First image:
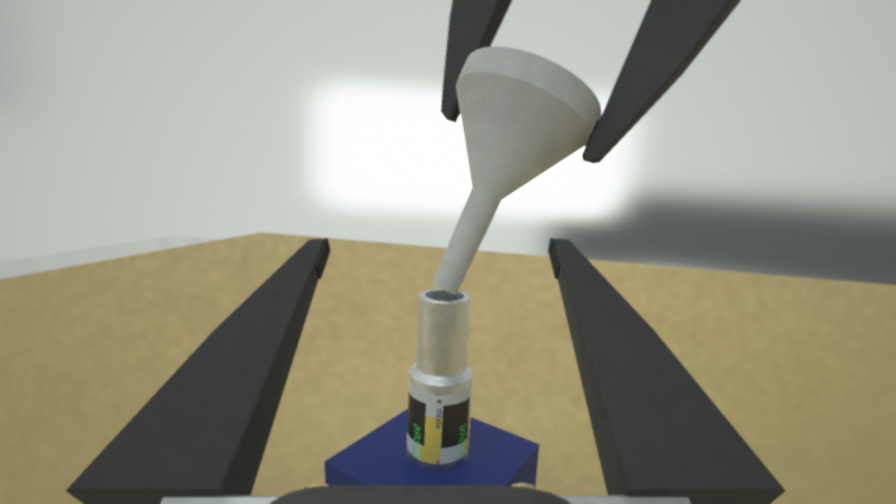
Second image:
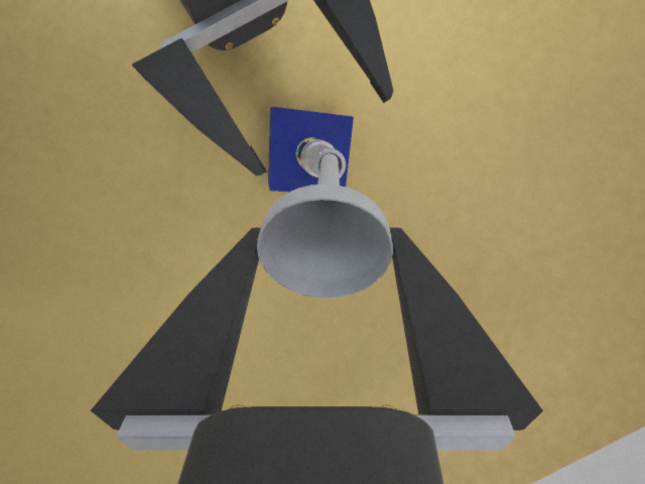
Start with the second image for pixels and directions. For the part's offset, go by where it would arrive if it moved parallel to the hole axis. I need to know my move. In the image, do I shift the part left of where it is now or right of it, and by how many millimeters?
Right of it, 1.1 mm

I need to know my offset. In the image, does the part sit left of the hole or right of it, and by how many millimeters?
Left of it, 1.1 mm

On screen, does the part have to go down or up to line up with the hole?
Down

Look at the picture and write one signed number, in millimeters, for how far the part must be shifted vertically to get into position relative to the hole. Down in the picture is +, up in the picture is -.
+3.0 mm

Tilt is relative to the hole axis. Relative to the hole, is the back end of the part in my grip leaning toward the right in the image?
No

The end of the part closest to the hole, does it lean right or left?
It leans right.

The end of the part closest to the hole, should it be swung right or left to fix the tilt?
It should be swung left.

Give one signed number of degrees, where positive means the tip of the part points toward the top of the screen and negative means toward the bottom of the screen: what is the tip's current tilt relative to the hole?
19.5
